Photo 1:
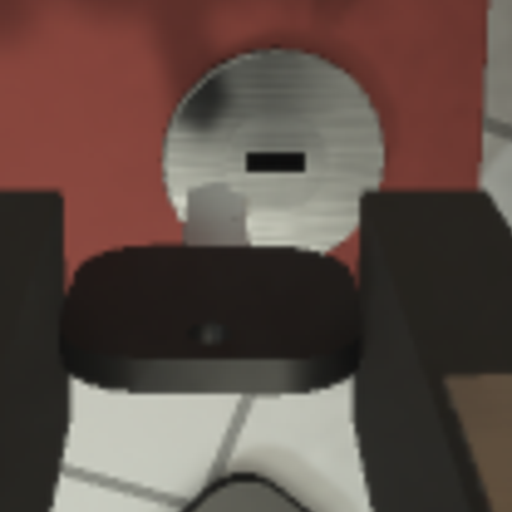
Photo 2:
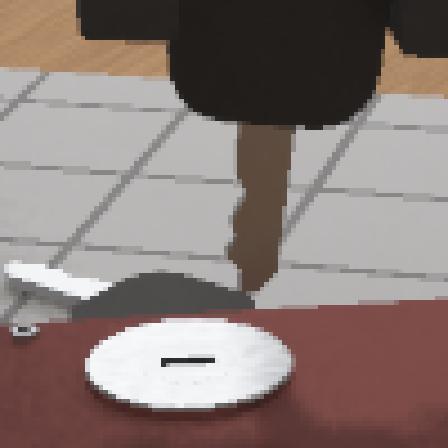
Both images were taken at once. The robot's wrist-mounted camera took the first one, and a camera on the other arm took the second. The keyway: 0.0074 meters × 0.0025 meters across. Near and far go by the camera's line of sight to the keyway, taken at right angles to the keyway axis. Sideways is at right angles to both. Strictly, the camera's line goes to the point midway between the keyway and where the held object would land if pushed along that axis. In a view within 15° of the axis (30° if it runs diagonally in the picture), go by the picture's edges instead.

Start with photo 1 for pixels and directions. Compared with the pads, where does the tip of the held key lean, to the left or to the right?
Right
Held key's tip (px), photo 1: (220, 192)
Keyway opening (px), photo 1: (275, 162)
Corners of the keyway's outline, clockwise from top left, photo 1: (246, 153), (305, 152), (305, 171), (246, 172)
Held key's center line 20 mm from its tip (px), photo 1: (215, 252)
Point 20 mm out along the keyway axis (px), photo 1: (303, 209)
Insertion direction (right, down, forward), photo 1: [-0.10, -0.31, 0.95]
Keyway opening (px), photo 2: (188, 361)
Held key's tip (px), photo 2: (246, 290)
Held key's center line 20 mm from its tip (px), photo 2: (264, 139)
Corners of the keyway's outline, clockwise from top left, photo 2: (160, 359), (215, 355), (216, 363), (161, 366)
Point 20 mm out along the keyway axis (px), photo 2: (184, 216)
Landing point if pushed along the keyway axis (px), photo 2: (247, 355)
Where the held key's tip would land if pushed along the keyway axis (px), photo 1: (211, 171)
